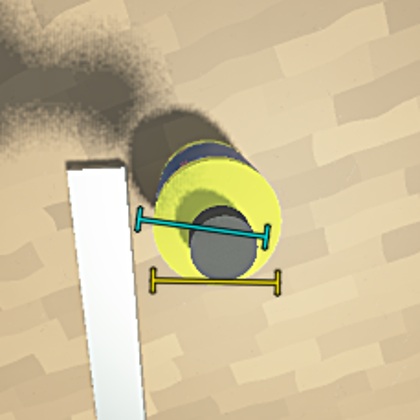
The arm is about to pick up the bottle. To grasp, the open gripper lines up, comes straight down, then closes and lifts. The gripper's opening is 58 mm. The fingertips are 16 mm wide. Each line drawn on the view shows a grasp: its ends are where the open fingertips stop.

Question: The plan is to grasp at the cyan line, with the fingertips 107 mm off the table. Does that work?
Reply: Yes
